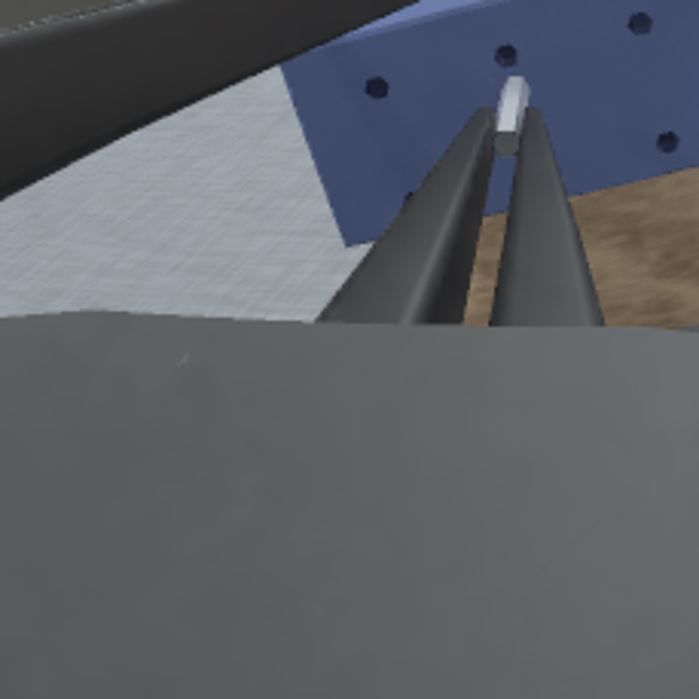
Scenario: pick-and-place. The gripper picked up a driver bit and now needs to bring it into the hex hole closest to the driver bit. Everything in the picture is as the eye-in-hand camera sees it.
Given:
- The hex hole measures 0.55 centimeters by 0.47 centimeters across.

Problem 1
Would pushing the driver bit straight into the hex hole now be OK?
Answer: No. Swing the driver bit's rear end 2 deg to the right and 7 deg further from the camera, pivoting on its leading end. Roll it 14 deg anticlockwise, as seen from its rear end. Move the driver bit 2.0 mm to the left and 1.7 mm nearer to the camera. Then guide it straight in.
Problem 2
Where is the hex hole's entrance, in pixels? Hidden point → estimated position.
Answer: (506, 56)
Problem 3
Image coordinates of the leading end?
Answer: (516, 88)
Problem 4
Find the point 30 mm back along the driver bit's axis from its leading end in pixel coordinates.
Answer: (508, 132)
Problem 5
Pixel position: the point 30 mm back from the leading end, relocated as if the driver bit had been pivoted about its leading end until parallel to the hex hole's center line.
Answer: (514, 153)
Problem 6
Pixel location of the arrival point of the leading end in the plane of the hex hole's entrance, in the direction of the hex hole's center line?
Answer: (516, 64)
